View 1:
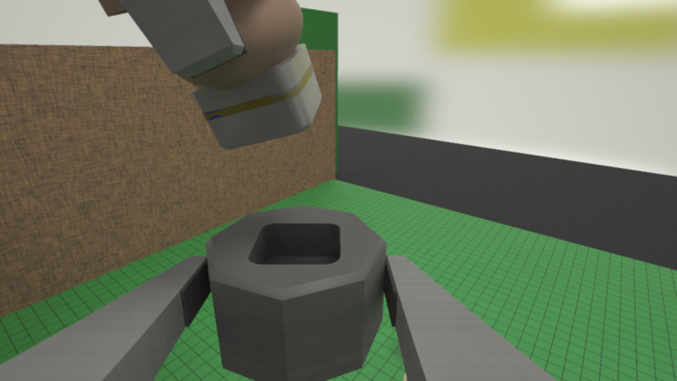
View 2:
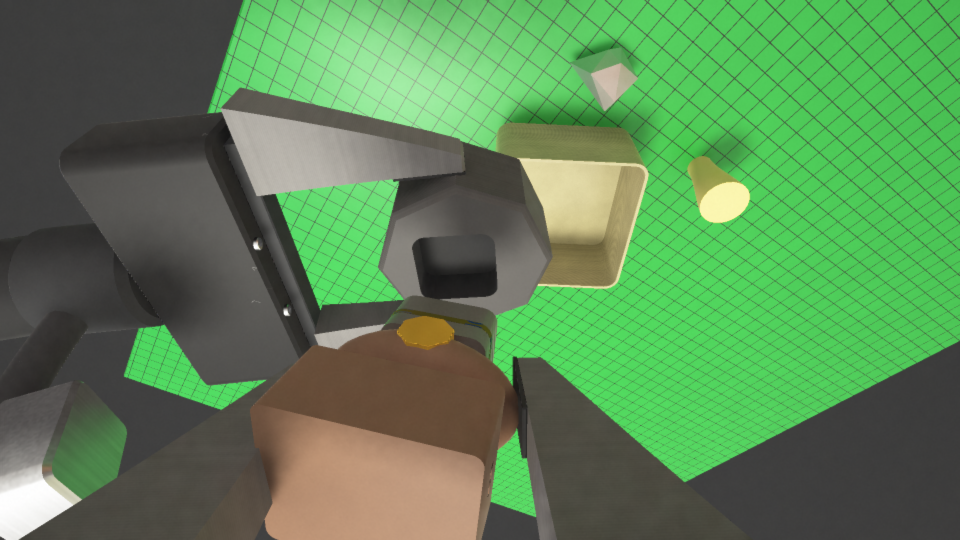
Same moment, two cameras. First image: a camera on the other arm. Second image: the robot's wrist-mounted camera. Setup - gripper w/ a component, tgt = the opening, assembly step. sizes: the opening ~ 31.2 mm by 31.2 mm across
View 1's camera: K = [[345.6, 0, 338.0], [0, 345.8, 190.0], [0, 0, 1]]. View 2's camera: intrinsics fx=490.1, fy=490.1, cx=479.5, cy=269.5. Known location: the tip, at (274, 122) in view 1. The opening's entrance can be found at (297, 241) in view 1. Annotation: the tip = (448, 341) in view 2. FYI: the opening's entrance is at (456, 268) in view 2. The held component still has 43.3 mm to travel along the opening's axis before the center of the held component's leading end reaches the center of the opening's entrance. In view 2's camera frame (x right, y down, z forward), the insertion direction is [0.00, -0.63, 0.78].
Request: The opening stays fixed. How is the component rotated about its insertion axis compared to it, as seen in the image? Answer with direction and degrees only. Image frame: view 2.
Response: clockwise 8 degrees
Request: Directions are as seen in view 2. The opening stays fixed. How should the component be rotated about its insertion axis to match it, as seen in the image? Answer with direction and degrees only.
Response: counterclockwise 8 degrees
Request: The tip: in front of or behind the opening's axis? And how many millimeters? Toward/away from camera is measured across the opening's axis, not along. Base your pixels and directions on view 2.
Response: 5.6 mm in front
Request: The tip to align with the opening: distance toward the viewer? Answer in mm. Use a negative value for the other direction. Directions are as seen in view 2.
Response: -5.6
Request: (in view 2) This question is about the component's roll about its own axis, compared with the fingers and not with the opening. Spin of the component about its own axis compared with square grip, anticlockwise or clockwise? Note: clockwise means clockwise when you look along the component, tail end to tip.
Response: clockwise
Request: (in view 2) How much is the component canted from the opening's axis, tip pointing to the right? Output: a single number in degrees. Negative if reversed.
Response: 14
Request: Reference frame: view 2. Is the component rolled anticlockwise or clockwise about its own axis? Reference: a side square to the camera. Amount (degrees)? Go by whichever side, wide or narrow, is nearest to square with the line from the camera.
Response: 20° anticlockwise
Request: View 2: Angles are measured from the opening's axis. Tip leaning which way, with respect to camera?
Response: Away from the camera.
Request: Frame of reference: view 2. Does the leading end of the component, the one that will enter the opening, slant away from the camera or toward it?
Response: away
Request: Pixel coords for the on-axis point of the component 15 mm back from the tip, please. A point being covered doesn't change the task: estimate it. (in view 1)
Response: (256, 77)
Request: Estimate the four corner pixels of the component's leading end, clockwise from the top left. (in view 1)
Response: (249, 116), (322, 97), (308, 131), (219, 152)
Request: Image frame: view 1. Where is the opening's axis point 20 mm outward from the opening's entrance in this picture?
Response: (295, 190)
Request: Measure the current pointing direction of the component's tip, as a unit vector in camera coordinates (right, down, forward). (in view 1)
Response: [0.28, 0.81, 0.51]
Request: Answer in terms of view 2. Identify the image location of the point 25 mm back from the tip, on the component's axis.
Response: (422, 390)
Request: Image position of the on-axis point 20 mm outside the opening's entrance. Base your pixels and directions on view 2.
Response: (454, 303)
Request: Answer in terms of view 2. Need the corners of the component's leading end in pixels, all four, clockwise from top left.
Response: (406, 293), (497, 310), (488, 387), (404, 369)
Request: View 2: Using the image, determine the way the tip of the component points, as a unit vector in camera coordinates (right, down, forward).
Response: [0.22, -0.39, 0.89]
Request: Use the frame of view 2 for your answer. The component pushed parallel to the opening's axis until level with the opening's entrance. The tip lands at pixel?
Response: (453, 257)
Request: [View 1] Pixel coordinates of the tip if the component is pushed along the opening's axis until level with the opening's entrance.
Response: (282, 242)
